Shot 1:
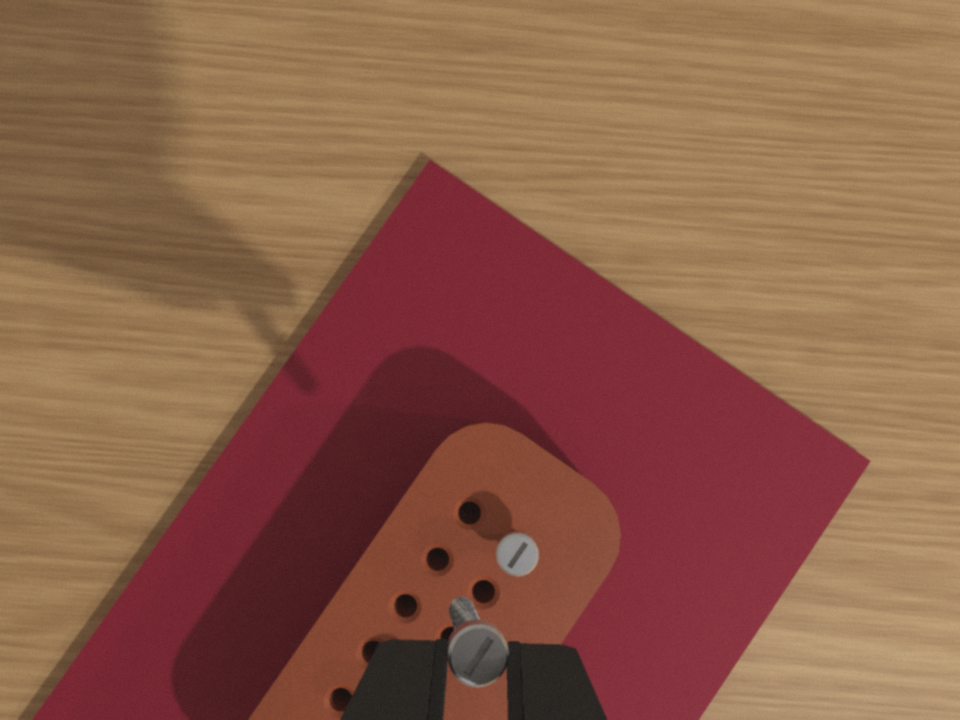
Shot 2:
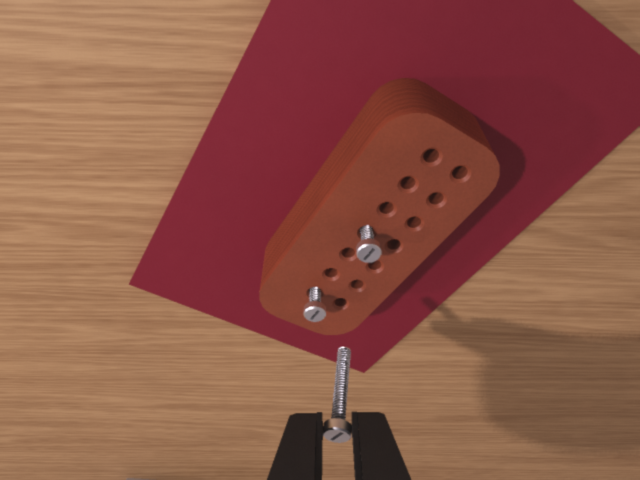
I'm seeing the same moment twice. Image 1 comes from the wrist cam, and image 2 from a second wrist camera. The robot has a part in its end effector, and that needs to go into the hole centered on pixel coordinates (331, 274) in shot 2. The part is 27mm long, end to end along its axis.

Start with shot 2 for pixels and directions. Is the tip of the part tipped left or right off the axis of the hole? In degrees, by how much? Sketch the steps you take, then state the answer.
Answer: Tip at (344, 350)
20 mm back along its center line: (339, 411)
If it were straight, that would be at (346, 410)
The difference has a component of 7.9 px left
At about 3.71 px/mm, that's 7.9 / 3.71 = 2.1 mm
Its rear end leans asin(2.1 / 20) = 6° that way, so its tip points right
Answer: Right, 6°

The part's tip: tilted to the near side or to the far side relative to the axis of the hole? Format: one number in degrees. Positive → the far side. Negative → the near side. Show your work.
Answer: If it were straight, the part would be seen about 52° from end-on
It's seen about 54° from end-on
Its rear end leans 54 - 52 = 2° to the far side, so its tip points to the near side
Answer: -2

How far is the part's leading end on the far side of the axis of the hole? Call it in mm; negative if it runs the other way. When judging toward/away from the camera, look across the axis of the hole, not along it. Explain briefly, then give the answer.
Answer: Shot 2: tip at (344, 350), hole at (331, 274)
Shot 1: tip at (461, 608), hole at (483, 592)
Let g be the gap along the axis, d the offset away from shot 2's camera, and s the offset to the right in shot 2
s ≈ 3.5 mm
In shot 2 it looks 22.8 mm out along the axis: 0.69 g + 0.72 d - 0.01 s = 22.8
In shot 1 it looks 2.5 mm out along the axis: 0.21 g - 0.98 d - 0.02 s = 2.5
Solving: g = 29.3 mm, d = 3.7 mm
Answer: 3.7

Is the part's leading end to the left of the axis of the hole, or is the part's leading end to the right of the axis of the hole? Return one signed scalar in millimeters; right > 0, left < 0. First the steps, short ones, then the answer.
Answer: Tip at (344, 350), hole at (331, 274)
Gap along the axis ≈ 29.2 mm
Pushed straight in, it lands at (341, 281)
Its miss has a component of 10.2 px right
Scale that way ≈ 2.91 px/mm
Offset = 10.2 / 2.91 = 3.5 mm
Answer: 3.5
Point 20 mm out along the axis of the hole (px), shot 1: (483, 618)
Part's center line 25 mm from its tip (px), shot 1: (477, 651)
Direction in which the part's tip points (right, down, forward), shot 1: [-0.10, 0.08, 0.99]
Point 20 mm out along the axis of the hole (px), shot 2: (332, 319)
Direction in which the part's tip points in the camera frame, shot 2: [0.11, -0.66, 0.75]
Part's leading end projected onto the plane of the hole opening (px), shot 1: (465, 572)

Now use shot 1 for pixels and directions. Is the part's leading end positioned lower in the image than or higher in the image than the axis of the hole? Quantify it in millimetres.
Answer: Higher, 3.7 mm
